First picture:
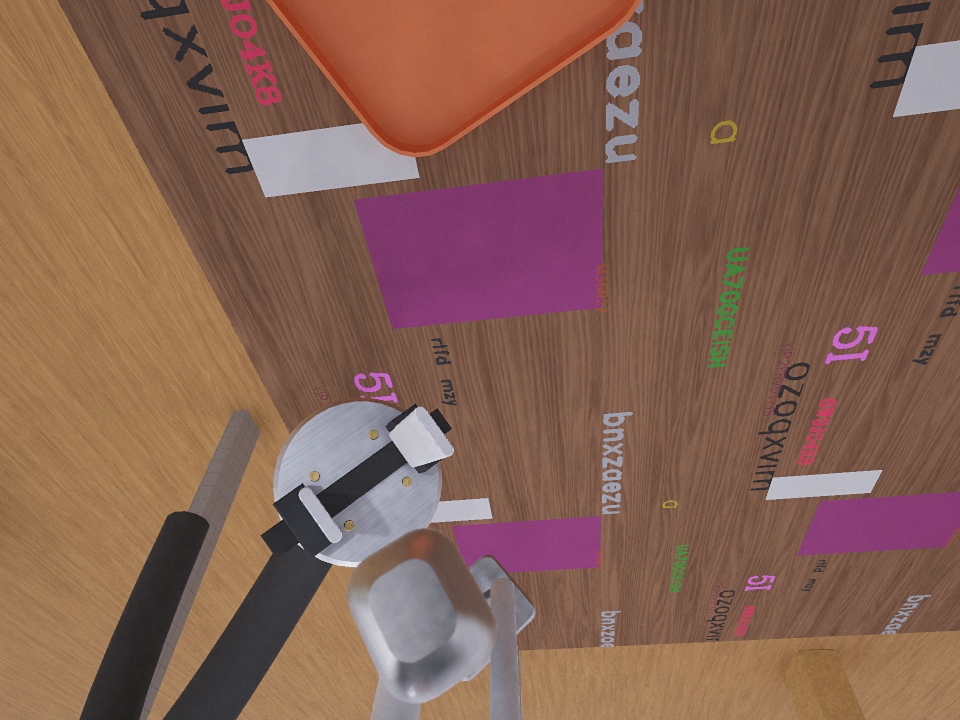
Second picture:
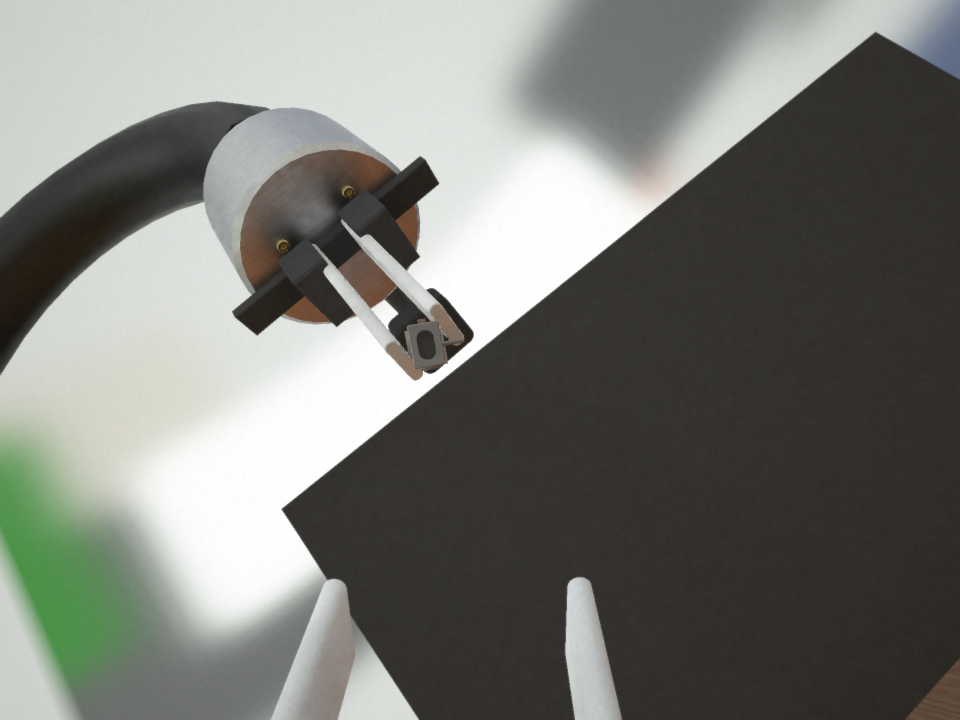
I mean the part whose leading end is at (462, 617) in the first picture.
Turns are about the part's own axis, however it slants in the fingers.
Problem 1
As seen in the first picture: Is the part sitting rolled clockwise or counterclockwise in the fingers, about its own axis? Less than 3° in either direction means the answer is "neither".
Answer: counterclockwise
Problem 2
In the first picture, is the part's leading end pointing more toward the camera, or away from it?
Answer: away
